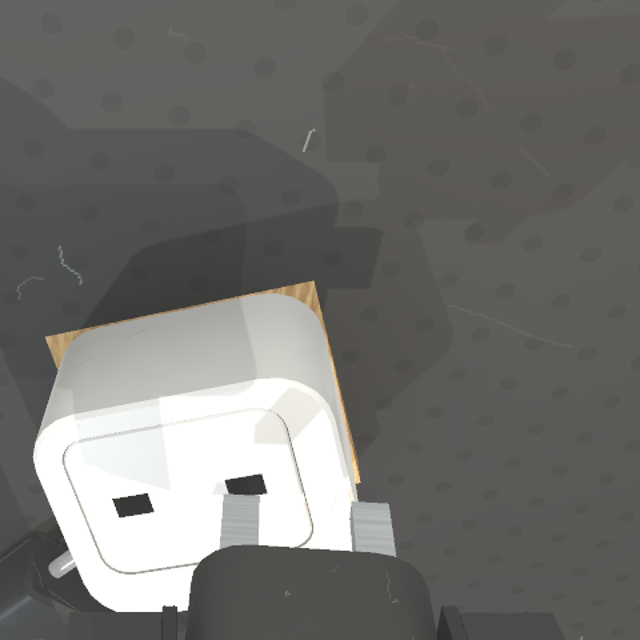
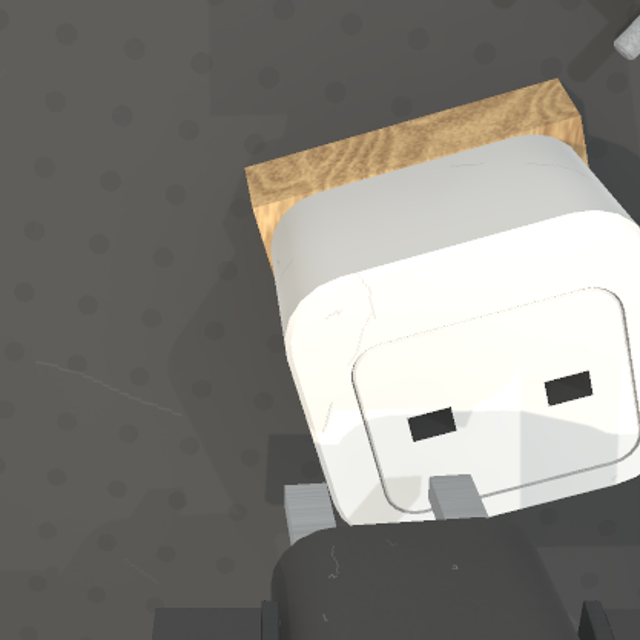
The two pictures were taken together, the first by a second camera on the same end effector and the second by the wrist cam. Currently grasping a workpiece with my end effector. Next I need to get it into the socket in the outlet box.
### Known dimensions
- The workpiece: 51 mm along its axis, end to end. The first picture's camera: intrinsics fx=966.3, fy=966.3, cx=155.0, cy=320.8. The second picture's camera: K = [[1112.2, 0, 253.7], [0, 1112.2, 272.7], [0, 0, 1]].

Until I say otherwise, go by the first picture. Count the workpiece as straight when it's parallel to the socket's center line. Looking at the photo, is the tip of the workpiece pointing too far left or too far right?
It's pointing too far right.

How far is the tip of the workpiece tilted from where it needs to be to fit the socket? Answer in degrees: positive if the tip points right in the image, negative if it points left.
+2°

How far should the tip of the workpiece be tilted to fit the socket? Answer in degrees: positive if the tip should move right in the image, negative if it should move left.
-2°

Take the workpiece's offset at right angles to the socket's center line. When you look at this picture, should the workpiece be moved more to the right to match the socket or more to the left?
left

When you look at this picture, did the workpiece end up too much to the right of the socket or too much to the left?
right

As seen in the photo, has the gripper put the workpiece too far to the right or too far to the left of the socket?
It has put it too far to the right.

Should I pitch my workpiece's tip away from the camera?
Yes.

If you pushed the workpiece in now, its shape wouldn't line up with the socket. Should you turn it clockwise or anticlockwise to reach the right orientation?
Turn it anticlockwise.

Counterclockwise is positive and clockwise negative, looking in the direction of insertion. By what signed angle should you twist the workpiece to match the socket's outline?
+15°

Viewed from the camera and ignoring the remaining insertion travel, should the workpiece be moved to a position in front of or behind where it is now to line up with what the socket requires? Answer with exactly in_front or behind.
behind

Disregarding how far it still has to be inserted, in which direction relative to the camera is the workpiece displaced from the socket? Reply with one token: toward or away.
toward
